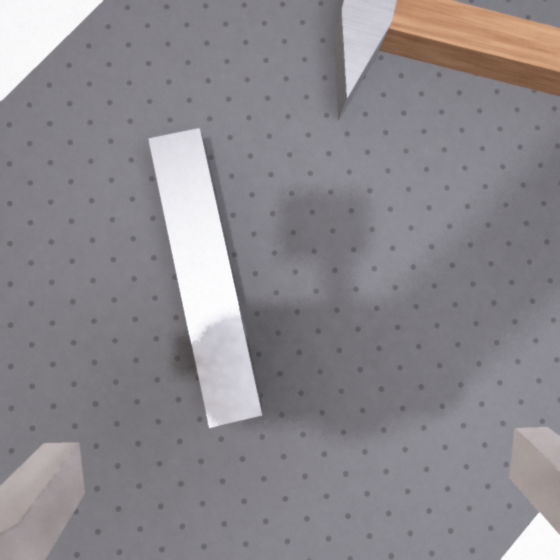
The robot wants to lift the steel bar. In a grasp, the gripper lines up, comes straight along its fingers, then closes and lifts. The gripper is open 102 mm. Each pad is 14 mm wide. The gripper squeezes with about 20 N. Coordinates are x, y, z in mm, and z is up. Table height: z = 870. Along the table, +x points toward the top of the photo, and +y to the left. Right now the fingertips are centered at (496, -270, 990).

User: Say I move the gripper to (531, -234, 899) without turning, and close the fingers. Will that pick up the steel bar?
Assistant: No
